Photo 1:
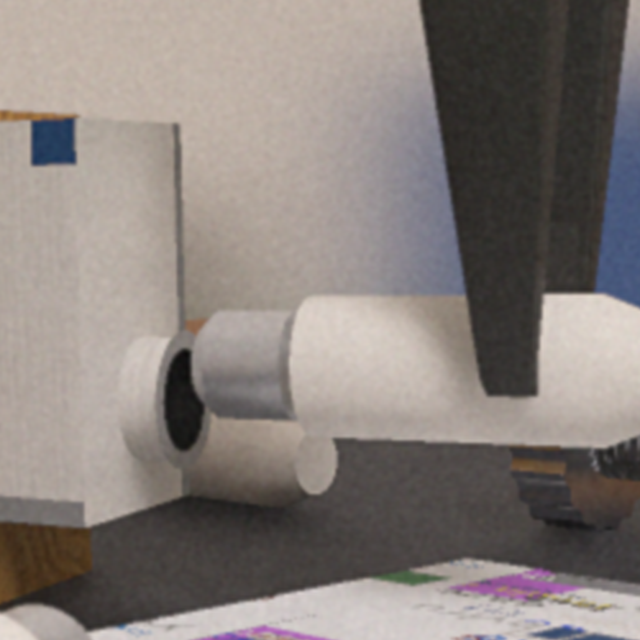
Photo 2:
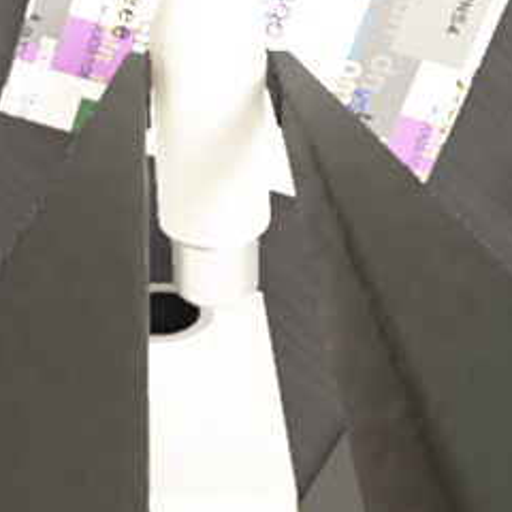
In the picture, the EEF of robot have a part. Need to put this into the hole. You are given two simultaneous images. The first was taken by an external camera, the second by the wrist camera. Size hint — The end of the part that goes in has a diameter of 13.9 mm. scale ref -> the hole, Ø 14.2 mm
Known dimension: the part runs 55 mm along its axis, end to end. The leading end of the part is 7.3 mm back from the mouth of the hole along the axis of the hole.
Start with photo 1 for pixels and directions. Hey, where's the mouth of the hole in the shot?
(184, 400)
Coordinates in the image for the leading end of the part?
(206, 364)
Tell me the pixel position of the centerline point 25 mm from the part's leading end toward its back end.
(403, 367)
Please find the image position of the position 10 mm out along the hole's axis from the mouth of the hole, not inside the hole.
(255, 402)
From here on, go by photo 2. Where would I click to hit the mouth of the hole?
(159, 312)
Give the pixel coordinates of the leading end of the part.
(216, 292)
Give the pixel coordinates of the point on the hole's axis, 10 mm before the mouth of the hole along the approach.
(158, 262)
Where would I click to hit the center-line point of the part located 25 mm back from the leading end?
(211, 157)
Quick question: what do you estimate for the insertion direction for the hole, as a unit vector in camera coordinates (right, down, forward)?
[0.03, 0.94, 0.34]
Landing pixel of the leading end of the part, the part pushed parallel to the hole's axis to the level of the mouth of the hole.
(217, 330)
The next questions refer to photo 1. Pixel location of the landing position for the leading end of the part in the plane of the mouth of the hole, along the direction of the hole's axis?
(153, 363)
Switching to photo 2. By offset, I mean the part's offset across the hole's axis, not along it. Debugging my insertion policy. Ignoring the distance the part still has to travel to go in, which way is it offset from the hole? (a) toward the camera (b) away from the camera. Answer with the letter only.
a
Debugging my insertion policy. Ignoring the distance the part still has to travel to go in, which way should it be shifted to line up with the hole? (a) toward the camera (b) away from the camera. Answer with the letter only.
b
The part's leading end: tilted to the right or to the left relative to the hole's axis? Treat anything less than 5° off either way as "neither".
neither
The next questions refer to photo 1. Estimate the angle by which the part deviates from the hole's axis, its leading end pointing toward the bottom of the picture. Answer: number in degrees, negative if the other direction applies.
1
